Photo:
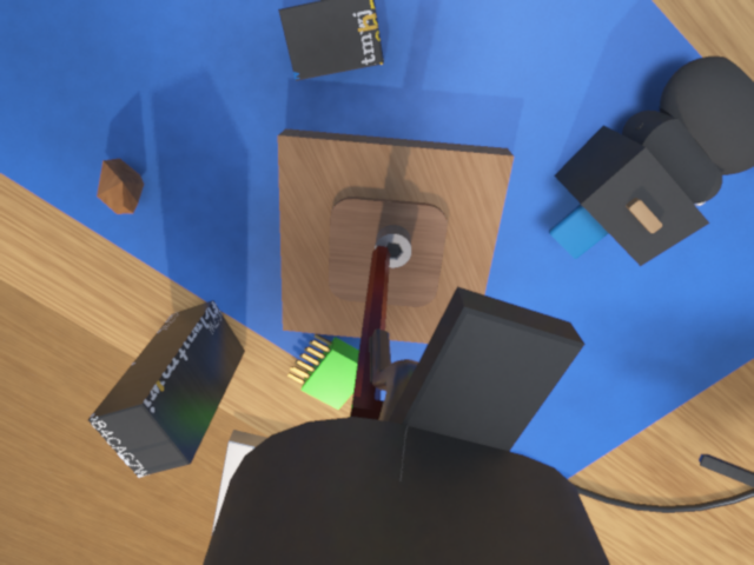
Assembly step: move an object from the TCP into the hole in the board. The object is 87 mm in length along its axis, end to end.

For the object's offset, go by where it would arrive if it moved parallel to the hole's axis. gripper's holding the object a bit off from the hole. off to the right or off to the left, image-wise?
to the left
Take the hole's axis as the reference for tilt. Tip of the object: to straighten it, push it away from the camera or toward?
Away
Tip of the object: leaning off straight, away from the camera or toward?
Toward
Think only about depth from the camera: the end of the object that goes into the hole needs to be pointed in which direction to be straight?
Away from the camera
